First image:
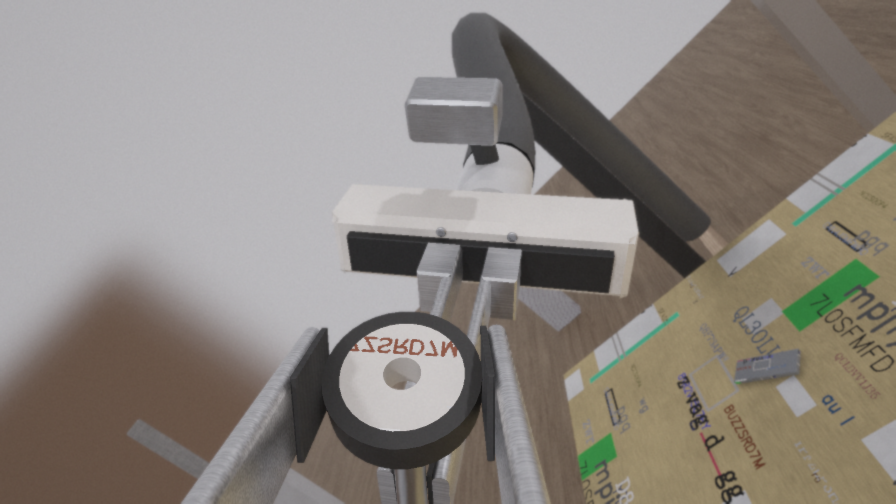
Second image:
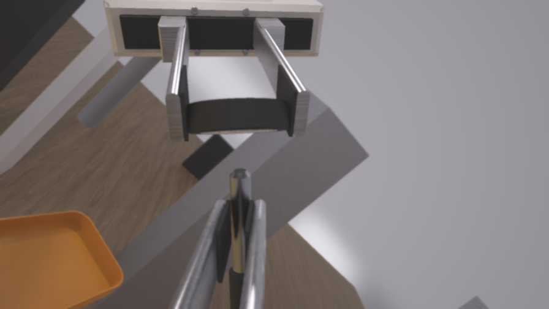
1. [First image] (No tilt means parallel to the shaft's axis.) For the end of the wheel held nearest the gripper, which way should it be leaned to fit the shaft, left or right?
right

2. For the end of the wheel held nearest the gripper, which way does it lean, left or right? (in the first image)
left

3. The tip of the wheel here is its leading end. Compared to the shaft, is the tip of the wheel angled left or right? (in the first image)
Right.

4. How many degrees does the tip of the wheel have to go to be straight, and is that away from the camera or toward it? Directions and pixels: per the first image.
18°, toward the camera

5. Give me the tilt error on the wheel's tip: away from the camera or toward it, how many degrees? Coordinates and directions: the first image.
Away from the camera, 18°

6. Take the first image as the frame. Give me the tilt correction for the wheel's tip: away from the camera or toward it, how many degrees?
Toward the camera, 18°
